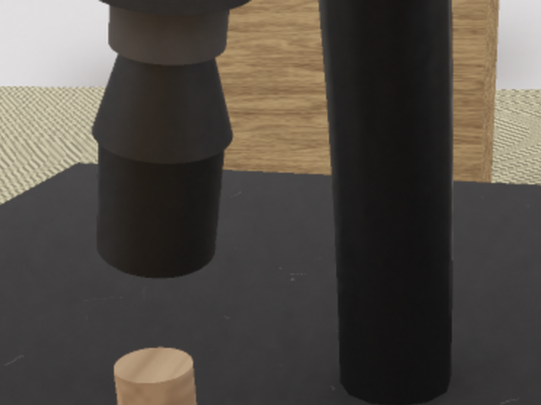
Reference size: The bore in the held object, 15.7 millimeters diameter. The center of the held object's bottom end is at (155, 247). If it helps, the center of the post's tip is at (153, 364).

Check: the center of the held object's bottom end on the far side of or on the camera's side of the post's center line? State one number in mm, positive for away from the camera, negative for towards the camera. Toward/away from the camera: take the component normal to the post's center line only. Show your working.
Leading end at (155, 247), post at (153, 364)
Gap along the axis ≈ 21.4 mm
Pushed straight on, it lands at (165, 347)
Its miss has a component of 16.2 px away from the camera
Scale that way ≈ 2.2 px/mm
Offset = 16.2 / 2.2 = 7.4 mm
So: 7.4

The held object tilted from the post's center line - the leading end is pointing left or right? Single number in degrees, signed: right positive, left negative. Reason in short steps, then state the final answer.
Leading end at (155, 247)
30 mm back along its center line: (163, 99)
If it were straight, that would be at (140, 90)
The difference has a component of 22.1 px right
At about 5.64 px/mm, that's 22.1 / 5.64 = 3.9 mm
Its top leans asin(3.9 / 30) = 7° that way, so its leading end points left
So: -7

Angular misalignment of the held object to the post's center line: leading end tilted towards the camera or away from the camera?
away

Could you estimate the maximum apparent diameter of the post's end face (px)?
79

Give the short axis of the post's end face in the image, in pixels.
35

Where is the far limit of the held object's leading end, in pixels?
(153, 217)

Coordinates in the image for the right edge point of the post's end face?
(192, 360)

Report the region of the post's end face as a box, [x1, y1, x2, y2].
[113, 347, 192, 383]

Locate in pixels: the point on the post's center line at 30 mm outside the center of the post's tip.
(137, 218)

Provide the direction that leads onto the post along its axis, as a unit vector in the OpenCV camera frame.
[0.12, 0.90, 0.42]

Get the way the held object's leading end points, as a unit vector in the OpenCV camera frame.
[-0.02, 0.80, 0.60]
